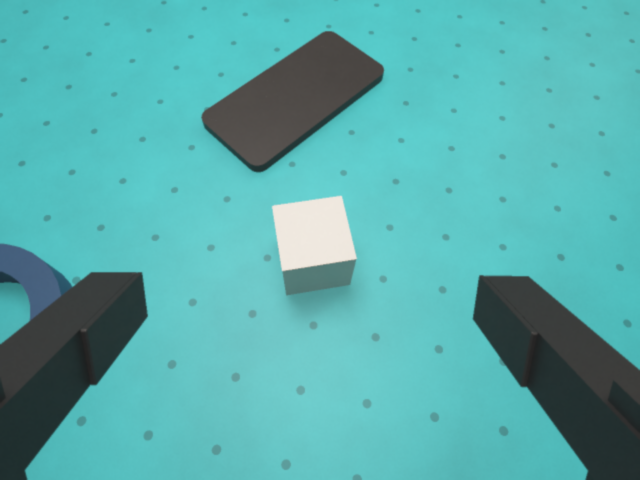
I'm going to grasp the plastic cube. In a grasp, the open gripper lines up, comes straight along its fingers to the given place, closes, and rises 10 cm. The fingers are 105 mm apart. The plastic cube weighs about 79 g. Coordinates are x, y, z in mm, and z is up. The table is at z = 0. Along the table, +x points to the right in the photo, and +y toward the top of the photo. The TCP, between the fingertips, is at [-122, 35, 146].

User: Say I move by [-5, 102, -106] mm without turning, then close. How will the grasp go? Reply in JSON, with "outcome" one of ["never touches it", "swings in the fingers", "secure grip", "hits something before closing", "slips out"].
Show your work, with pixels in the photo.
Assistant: Open fingertips: [223, 197] and [386, 199]
Their height above the table: 41 mm
Way in: clear.
The fingers overlap it by 13 mm from their tips.
Width at the pads: 45 mm
Once gripped, the pads press on it about 10° from head-on.
Weight: about 79 g
Center of mass: [312, 247]
The pads can hold that.
Answer: {"outcome": "secure grip"}
